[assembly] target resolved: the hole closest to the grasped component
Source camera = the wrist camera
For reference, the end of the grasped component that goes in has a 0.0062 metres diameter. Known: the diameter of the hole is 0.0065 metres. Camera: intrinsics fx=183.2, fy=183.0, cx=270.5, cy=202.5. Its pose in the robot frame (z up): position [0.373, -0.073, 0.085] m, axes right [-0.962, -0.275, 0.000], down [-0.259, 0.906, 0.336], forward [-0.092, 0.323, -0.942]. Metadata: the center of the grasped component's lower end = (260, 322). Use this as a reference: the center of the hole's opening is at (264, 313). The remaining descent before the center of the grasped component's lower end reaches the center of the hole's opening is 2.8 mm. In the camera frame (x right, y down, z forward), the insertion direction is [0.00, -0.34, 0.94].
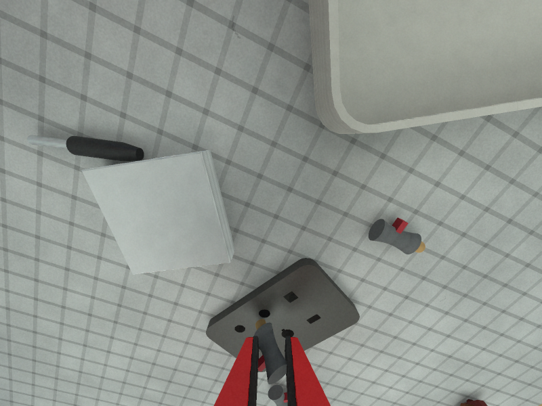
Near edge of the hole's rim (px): (264, 309)
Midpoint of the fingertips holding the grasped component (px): (271, 343)
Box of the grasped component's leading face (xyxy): [255, 318, 265, 327]
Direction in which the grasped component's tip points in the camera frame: [-0.37, -0.32, 0.87]
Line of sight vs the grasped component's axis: 55 degrees
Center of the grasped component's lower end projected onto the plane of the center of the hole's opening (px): (260, 318)
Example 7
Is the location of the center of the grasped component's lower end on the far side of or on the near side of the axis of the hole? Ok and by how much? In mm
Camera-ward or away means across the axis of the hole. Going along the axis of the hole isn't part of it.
4 mm to the far side
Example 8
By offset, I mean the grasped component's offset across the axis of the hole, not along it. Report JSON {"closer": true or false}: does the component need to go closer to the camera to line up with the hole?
{"closer": true}
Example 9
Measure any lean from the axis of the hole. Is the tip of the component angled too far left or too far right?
Too far left
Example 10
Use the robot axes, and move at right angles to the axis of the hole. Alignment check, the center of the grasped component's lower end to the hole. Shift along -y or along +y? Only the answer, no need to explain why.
-y
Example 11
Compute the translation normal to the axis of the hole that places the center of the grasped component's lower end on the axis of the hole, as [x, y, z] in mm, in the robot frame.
[-1.2, -4.3, 0.0]
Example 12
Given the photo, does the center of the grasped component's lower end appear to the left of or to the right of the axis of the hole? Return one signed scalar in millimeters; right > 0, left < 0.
-2
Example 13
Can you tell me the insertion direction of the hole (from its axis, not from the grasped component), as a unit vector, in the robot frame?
[0.00, 0.00, -1.00]
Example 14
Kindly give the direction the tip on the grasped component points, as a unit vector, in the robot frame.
[0.36, 0.09, -0.93]
